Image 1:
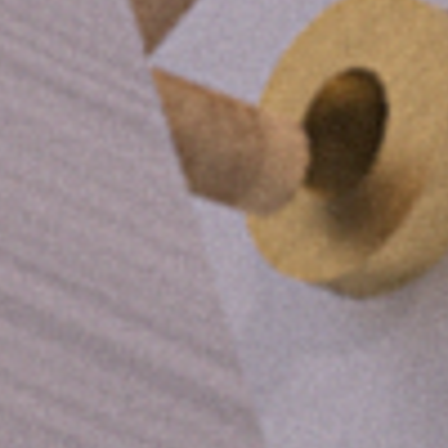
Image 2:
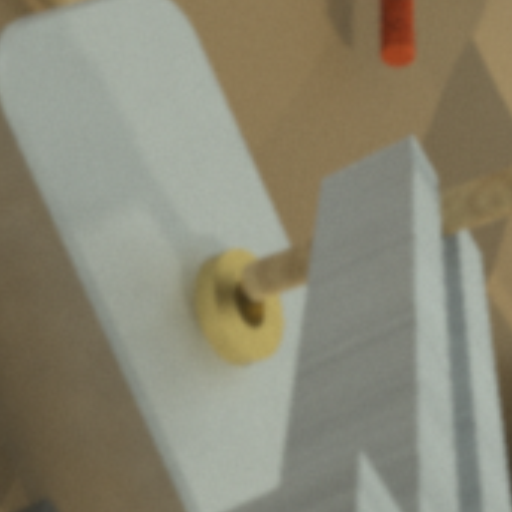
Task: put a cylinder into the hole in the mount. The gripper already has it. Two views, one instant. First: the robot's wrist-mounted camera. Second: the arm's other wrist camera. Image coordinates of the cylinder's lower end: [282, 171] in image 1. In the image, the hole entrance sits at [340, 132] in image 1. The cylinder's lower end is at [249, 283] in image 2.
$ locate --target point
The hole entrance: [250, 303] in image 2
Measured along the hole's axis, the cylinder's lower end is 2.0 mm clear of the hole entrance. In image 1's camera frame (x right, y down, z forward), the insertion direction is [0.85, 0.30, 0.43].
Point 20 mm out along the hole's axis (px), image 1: [18, 7]
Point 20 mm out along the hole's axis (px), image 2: [371, 261]
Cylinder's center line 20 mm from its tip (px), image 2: [372, 239]
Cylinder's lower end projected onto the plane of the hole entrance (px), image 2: [238, 287]
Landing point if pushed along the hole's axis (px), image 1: [311, 182]
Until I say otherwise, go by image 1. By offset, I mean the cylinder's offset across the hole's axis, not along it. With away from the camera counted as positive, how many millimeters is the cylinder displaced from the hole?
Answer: 0.7 mm
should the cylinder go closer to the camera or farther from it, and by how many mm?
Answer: closer to the camera, 0.7 mm
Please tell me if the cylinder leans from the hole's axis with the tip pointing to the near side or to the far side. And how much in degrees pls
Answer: 0°
